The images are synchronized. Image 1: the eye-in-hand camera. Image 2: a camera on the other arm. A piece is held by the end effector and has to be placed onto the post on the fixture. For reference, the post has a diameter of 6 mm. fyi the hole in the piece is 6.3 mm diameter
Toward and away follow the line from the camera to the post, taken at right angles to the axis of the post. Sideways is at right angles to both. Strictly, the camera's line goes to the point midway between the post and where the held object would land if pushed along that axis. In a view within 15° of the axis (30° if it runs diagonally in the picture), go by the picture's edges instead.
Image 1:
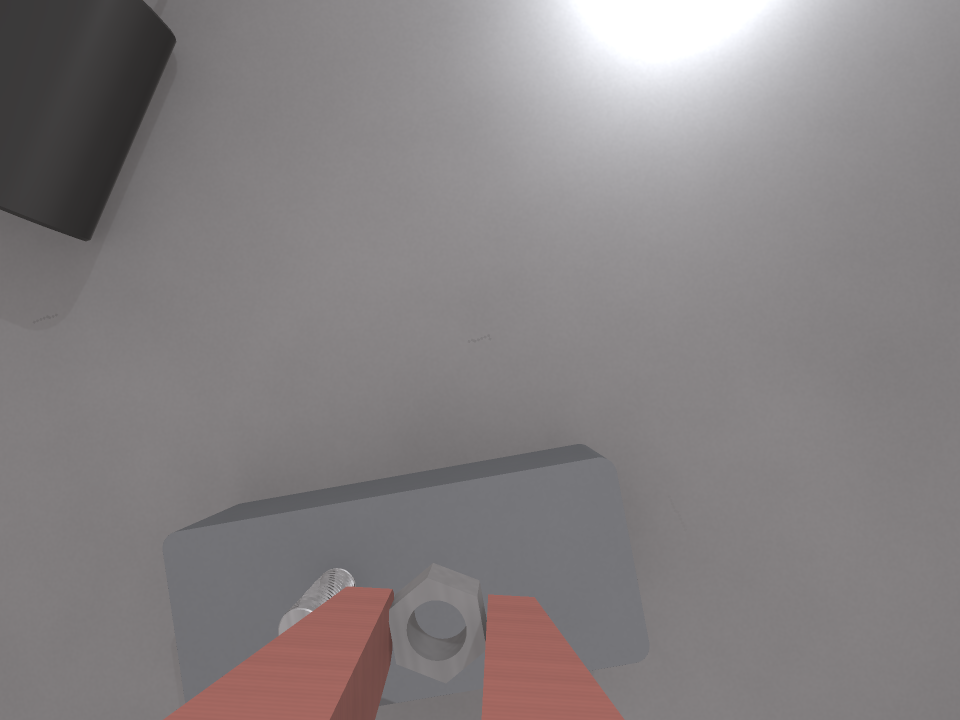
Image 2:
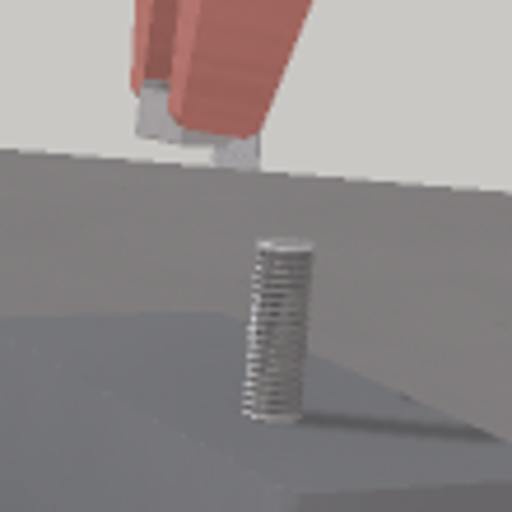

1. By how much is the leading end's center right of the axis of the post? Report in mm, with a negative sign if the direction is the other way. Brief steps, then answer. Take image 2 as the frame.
Leading end at [182, 137], post at [286, 242]
Gap along the axis ≈ 7.1 mm
Pushed straight on, it lands at [177, 206]
Its miss has a component of 111.6 px left
Scale that way ≈ 10.02 px/mm
Offset = 111.6 / 10.02 = 11.1 mm
=> -11.1
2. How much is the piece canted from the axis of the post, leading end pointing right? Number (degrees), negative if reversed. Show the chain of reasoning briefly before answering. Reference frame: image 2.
Leading end at [182, 137]
10 mm back along its center line: [194, 41]
If it were straight, that would be at [190, 40]
The difference has a component of 4.5 px right
At about 9.87 px/mm, that's 4.5 / 9.87 = 0.5 mm
Its back end leans asin(0.5 / 10) = 3° that way, so its leading end points left
=> -3
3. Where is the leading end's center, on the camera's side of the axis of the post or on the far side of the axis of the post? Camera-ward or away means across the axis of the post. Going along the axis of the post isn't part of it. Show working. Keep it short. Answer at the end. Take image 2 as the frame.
Image 2: leading end at [182, 137], post at [286, 242]
Image 1: leading end at [442, 610], post at [300, 631]
Let g be the gap along the axis, d the offset away from image 2's camera, and s the offset to the right in image 2
s ≈ -11.1 mm
In image 2 it looks 9.8 mm out along the axis: 0.98 g + 0.18 d = 9.8
In image 1 it looks 10.8 mm across the axis (right is positive): 0.94 d + 0.34 s = 10.8
Solving: g = 7.2 mm, d = 15.5 mm
=> Far side
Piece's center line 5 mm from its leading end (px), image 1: [436, 630]
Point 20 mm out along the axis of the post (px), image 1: [228, 718]
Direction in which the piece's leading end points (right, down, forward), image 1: [0.05, 0.01, 1.00]
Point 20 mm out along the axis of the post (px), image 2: [304, 37]
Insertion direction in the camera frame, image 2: [-0.06, 0.97, 0.23]
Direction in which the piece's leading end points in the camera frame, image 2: [-0.10, 0.97, 0.24]
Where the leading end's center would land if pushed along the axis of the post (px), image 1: [447, 589]
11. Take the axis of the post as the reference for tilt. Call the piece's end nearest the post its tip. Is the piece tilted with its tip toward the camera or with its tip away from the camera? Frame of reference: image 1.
It's tilted 3° with its tip toward the camera.
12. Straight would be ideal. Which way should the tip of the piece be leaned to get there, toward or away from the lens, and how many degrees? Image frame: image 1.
Away from the lens, 3°
